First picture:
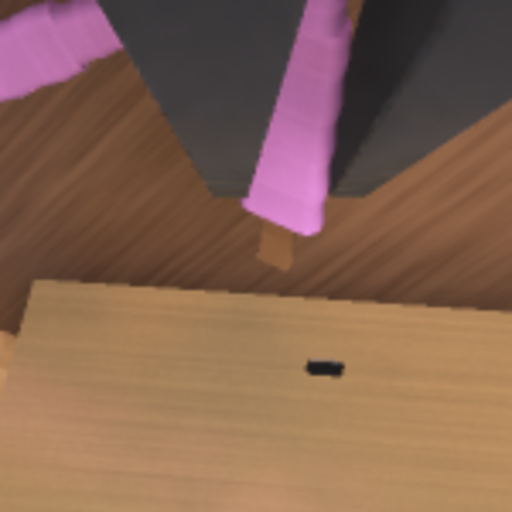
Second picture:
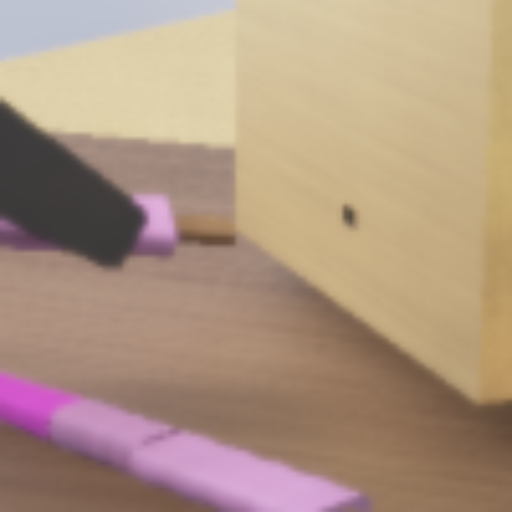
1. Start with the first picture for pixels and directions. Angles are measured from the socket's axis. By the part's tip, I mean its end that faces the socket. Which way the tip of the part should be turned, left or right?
It should be turned to the right.

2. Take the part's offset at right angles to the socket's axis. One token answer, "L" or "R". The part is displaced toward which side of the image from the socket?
L

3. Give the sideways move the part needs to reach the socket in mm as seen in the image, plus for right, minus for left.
+6 mm

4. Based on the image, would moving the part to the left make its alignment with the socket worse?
Yes

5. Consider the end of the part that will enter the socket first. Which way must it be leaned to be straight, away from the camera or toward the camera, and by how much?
Toward the camera, 7.1°

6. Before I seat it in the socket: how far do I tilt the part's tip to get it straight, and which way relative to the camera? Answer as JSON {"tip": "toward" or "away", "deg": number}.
{"tip": "toward", "deg": 7.1}

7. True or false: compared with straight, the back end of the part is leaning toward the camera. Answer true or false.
true

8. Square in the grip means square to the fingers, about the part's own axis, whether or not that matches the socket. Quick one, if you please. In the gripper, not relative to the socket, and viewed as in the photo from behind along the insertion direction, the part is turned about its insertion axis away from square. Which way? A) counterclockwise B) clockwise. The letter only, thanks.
B

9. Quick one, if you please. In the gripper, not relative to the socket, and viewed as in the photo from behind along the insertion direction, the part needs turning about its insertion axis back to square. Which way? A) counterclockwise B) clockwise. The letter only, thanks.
A

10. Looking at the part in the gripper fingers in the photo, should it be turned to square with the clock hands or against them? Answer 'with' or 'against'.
against

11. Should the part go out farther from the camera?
Yes

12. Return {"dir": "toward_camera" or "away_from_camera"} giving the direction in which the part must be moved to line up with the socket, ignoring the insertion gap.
{"dir": "away_from_camera"}
